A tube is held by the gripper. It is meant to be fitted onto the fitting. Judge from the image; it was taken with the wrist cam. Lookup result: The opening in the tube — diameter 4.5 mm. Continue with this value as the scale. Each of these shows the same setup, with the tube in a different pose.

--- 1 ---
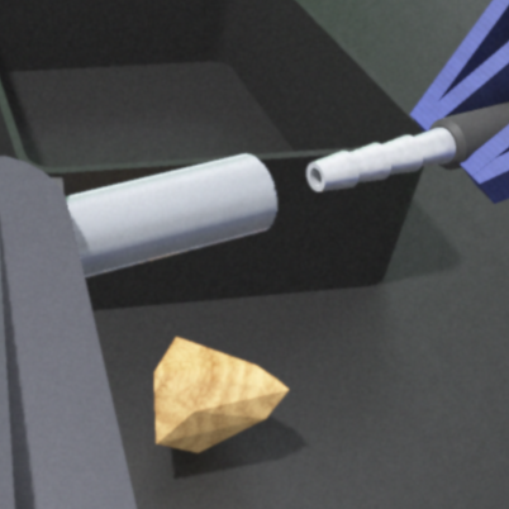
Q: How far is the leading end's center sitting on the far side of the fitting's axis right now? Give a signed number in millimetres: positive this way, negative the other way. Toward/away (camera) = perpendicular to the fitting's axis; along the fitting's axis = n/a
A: 0.0

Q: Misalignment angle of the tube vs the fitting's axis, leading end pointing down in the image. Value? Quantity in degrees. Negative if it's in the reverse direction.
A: 0

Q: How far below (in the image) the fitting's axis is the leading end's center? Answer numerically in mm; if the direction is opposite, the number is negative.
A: 0.0
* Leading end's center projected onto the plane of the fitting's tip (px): (315, 177)

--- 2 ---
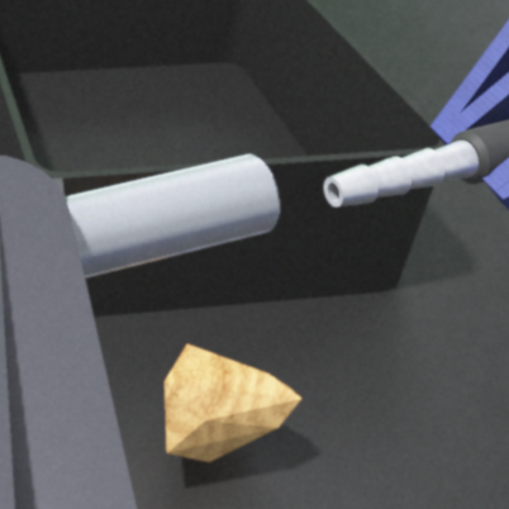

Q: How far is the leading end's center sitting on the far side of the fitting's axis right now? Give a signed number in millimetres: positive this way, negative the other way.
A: 2.0

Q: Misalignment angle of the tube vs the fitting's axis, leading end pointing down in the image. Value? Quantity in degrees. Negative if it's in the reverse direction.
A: 0

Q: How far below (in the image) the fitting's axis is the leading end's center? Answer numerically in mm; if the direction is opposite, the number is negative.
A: -1.8
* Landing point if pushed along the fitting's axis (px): (318, 178)

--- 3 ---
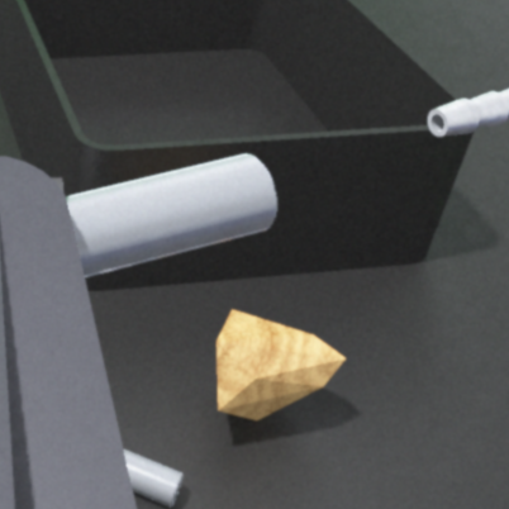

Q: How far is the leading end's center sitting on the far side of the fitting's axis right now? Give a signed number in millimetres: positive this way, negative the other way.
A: -2.4

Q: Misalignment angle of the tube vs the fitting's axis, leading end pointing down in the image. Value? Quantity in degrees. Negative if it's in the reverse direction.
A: 0

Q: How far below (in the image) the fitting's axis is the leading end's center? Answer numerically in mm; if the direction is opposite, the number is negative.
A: 2.6
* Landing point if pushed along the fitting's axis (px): (458, 141)
